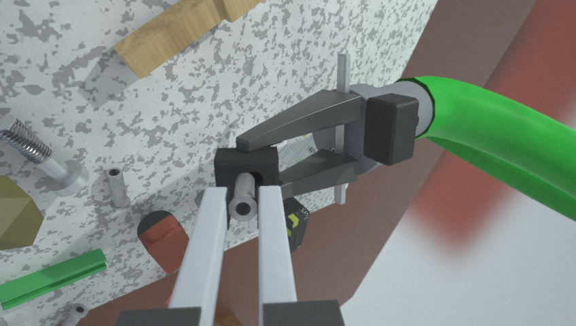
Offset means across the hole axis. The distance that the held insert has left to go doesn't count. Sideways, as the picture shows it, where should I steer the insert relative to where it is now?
Further right
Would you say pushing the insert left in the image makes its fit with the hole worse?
Yes
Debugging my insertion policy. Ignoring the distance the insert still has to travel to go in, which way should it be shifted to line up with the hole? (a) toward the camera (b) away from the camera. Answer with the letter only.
b
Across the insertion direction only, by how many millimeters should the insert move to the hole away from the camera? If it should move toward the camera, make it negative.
+2 mm
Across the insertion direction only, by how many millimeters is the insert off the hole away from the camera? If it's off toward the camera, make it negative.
-2 mm
